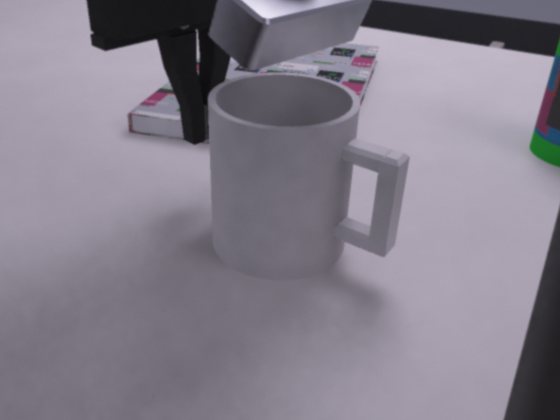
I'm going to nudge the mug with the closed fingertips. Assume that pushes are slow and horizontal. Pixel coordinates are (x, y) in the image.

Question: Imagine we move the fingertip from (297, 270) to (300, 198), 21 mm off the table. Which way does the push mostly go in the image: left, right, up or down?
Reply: up

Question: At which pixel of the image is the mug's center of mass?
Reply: (290, 186)

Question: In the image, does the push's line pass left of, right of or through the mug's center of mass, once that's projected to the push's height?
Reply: Right of it

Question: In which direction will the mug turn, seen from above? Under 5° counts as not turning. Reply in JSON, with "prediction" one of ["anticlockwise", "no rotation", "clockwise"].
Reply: {"prediction": "anticlockwise"}
